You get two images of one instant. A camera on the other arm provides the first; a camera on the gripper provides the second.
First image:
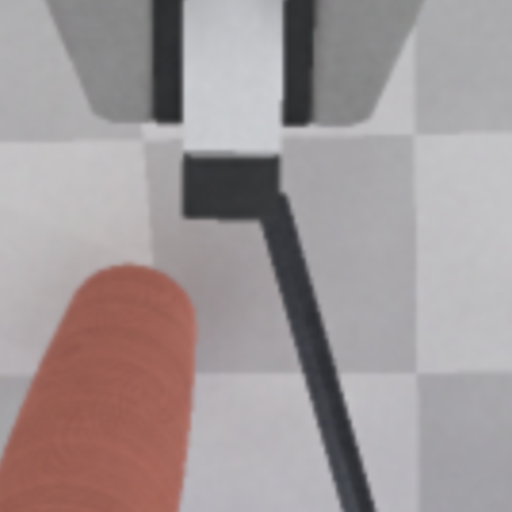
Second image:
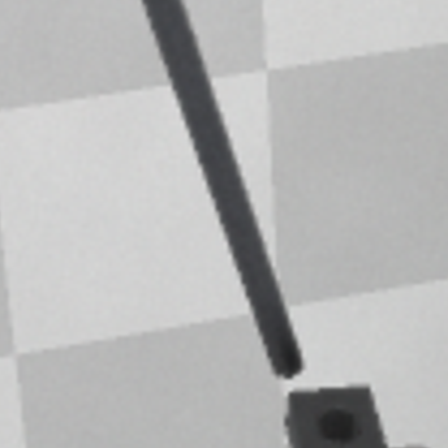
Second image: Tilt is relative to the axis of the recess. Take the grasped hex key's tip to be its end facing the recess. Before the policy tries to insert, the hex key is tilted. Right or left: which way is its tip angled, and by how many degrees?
Right, 16 degrees

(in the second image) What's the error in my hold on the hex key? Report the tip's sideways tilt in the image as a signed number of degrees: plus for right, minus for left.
16°

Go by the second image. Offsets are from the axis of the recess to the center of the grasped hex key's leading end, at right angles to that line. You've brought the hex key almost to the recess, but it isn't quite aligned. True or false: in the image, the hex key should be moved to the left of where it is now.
False

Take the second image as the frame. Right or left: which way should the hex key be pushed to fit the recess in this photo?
It should be pushed to the right.

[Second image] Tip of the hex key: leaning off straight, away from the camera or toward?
Away

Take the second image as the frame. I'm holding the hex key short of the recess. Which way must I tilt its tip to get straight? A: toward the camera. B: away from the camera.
A

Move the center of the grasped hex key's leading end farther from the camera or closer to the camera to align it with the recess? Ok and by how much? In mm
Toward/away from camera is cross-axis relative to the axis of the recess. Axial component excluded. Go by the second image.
closer, 5 mm

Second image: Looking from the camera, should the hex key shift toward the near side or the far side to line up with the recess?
Near side

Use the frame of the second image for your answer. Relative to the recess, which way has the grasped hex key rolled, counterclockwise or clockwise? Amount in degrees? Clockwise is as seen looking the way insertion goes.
Unclear from this view: probably between 27° clockwise and 5° counterclockwise. I'd look again from closer, or from another side.
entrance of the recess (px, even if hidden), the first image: [230, 209]
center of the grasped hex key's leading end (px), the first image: [270, 198]
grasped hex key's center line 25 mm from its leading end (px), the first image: [346, 467]
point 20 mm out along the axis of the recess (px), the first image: [227, 443]
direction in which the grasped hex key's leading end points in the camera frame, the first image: [-0.27, -0.96, -0.08]
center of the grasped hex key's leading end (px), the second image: [288, 365]
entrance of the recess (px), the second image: [339, 423]
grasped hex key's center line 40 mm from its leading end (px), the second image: [185, 65]
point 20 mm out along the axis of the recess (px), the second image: [360, 269]
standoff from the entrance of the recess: 0 mm
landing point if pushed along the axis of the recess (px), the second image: [288, 369]
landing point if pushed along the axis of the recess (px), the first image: [270, 192]
